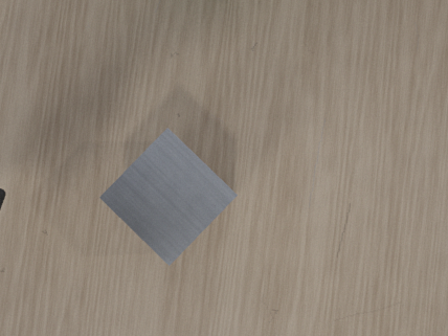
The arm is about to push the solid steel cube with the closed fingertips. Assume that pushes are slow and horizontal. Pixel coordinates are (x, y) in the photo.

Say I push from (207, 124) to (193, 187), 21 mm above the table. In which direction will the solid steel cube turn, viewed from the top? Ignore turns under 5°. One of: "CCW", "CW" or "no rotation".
CW
